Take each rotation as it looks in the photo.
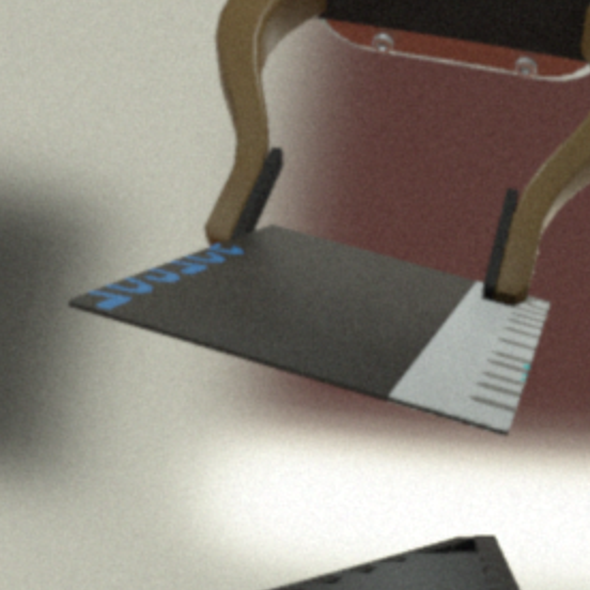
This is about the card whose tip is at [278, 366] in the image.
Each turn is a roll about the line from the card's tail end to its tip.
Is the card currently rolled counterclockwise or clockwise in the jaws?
clockwise
